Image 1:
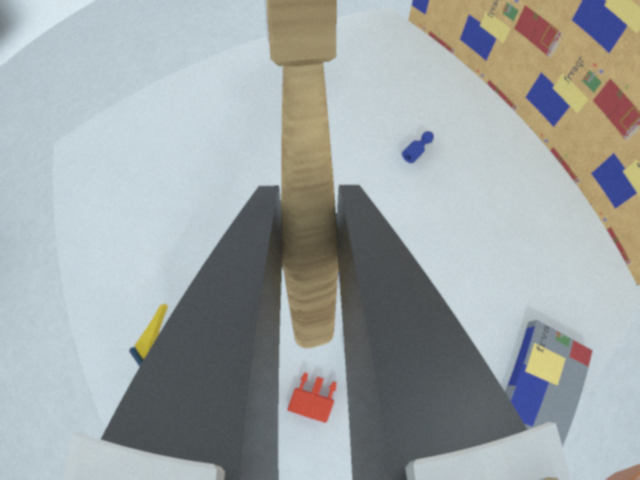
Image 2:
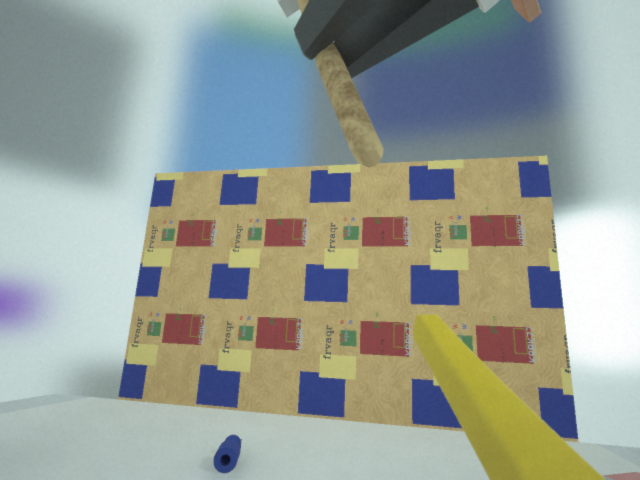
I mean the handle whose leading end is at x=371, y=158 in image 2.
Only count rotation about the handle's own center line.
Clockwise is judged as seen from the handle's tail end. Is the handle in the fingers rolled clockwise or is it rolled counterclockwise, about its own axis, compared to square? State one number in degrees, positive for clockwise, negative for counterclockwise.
-15.7

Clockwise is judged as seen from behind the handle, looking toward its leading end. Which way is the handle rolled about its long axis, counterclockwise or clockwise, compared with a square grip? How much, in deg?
15.7 degrees counterclockwise
